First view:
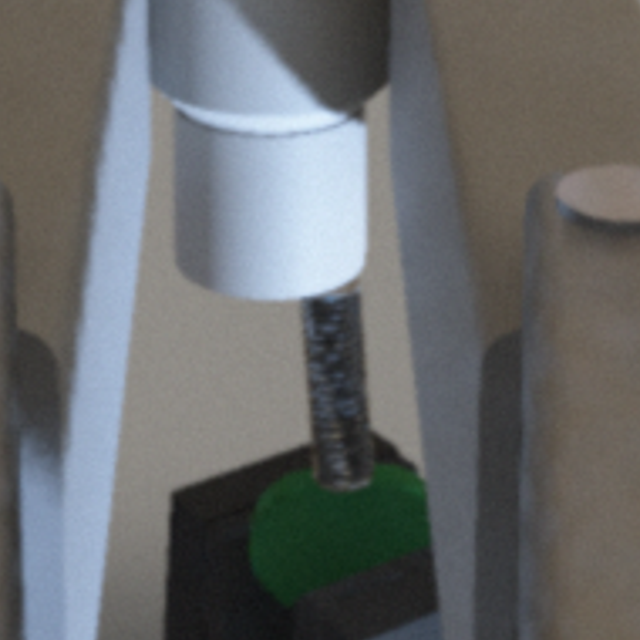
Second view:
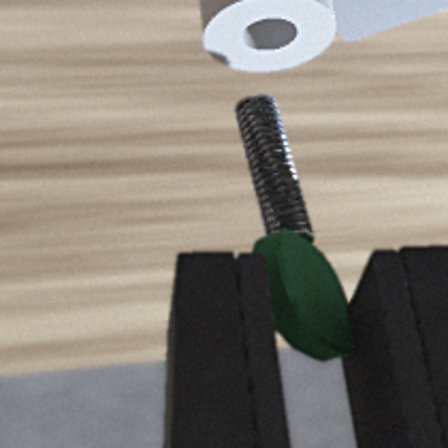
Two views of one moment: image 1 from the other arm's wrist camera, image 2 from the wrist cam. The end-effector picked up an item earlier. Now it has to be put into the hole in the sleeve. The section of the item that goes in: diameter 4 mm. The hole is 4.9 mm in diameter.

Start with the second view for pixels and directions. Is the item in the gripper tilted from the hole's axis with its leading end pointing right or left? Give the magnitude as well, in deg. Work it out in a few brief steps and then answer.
Leading end at (255, 104)
20 mm back along its center line: (314, 328)
If it were straight, that would be at (288, 328)
The difference has a component of 26.5 px right
At about 13.18 px/mm, that's 26.5 / 13.18 = 2.0 mm
Its tail end leans asin(2.0 / 20) = 6° that way, so its leading end points left
=> left, 6 degrees
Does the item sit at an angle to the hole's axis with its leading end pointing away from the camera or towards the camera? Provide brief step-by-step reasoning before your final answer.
If it were straight, the item would be seen about 59° from end-on
It's seen about 61° from end-on
Its tail end leans 61 - 59 = 2° away from the camera, so its leading end points towards the camera
=> towards
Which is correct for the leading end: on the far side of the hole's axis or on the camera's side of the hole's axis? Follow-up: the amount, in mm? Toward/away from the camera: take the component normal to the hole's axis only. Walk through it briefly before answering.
The second view: leading end at (255, 104), hole at (269, 34)
The first view: leading end at (329, 283), hole at (269, 256)
Let g be the gap along the axis, d the offset away from the second view's camera, and s the offset to the right in the second view
s ≈ -2.2 mm
In the second view it looks 5.9 mm out along the axis: 0.82 g + 0.57 d + 0.01 s = 5.9
In the first view it looks 3.7 mm across the axis (right is positive): 0.92 d + 0.39 s = 3.7
Solving: g = 3.8 mm, d = 5.0 mm
=> far side, 5.0 mm
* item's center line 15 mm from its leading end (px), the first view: (346, 505)
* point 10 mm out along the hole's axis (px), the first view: (269, 405)
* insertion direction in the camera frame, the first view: [0.00, -0.96, -0.27]
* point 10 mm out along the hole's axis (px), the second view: (286, 135)
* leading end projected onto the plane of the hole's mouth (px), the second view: (249, 69)
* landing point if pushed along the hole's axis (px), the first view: (329, 228)
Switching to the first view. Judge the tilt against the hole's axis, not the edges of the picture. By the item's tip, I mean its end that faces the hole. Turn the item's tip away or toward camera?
toward
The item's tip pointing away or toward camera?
away
